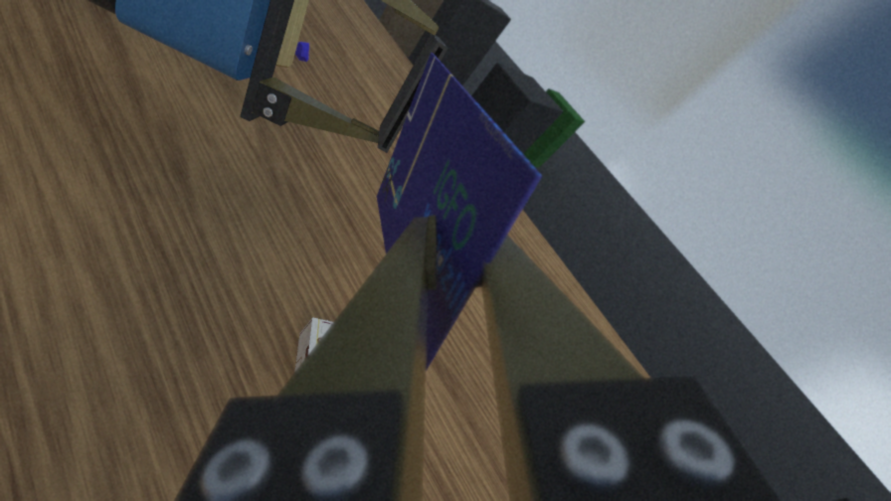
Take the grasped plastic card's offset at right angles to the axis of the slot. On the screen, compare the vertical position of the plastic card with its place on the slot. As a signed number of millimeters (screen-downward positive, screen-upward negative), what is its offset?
-5.4 mm
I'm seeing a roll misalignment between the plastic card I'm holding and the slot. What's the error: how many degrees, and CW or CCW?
9° CCW
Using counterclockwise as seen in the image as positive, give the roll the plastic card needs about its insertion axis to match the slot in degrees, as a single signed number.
-9
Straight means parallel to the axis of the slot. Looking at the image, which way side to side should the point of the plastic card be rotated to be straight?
Right
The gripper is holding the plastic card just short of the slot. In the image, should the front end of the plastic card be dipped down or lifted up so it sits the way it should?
down
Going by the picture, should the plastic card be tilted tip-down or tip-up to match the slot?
tip-down
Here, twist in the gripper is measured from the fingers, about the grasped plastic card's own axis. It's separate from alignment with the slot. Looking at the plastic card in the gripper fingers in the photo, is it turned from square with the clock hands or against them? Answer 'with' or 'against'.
with
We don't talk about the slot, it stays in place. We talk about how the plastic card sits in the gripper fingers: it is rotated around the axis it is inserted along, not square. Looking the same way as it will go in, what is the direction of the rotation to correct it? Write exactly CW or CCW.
CCW
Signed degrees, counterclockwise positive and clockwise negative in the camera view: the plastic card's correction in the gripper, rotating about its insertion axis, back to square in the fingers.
27°
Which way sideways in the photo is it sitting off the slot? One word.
left
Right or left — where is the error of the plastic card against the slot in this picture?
Left
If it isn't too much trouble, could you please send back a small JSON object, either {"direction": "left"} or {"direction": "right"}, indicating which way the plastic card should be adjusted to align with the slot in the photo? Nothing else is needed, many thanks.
{"direction": "right"}
